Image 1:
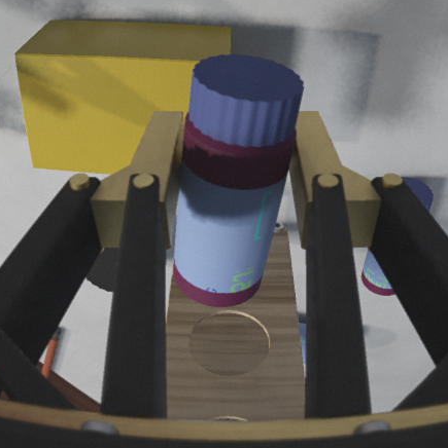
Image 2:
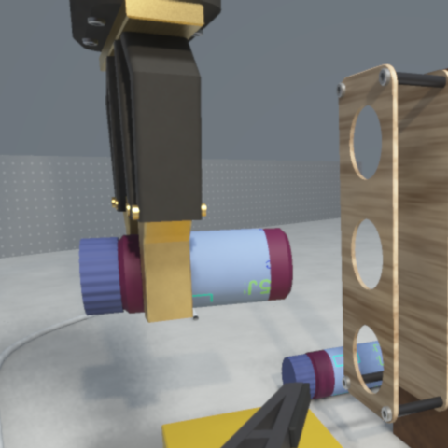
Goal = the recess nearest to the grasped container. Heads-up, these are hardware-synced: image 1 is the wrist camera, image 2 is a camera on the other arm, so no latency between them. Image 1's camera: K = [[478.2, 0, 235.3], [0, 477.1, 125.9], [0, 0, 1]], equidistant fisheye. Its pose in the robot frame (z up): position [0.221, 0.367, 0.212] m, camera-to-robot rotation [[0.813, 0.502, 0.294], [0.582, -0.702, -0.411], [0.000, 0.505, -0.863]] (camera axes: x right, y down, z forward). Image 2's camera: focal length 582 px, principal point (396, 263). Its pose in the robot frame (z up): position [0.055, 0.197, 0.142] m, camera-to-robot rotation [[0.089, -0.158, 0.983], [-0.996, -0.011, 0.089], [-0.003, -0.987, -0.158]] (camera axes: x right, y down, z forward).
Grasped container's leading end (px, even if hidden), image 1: (217, 276)
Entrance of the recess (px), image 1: (229, 341)
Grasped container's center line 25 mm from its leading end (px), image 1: (225, 222)
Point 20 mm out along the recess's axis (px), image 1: (230, 311)
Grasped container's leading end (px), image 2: (285, 263)
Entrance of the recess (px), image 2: (366, 254)
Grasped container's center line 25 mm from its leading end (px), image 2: (223, 267)
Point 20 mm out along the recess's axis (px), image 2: (324, 257)
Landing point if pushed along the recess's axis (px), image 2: (370, 256)
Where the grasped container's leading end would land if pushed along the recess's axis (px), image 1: (217, 340)

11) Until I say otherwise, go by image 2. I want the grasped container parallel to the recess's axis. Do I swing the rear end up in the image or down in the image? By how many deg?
1° down

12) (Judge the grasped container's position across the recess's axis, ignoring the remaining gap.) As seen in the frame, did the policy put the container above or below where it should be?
Below

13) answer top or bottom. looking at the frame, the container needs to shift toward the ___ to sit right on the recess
top

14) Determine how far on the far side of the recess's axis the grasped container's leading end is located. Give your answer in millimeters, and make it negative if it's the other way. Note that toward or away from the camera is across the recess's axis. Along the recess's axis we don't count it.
-4.6

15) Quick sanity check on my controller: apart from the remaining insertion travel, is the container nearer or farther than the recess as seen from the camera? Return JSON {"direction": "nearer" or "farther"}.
{"direction": "nearer"}

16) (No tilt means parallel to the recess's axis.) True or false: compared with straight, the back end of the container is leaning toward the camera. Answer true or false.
false

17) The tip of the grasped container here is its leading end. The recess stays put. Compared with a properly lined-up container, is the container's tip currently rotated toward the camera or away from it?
The tip is rotated 6° toward the camera.
